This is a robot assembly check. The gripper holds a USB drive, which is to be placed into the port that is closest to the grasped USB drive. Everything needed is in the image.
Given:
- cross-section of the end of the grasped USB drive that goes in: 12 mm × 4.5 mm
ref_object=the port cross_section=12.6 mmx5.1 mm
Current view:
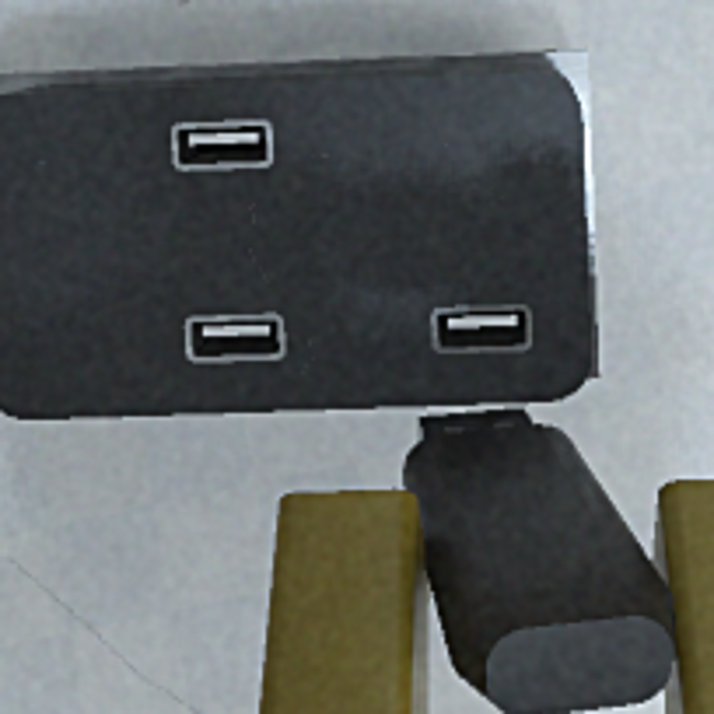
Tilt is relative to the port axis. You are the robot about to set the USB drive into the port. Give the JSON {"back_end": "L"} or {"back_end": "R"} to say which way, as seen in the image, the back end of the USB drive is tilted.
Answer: {"back_end": "R"}
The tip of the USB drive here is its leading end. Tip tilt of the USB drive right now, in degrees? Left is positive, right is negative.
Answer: +10°
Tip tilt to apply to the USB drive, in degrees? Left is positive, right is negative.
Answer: -10°
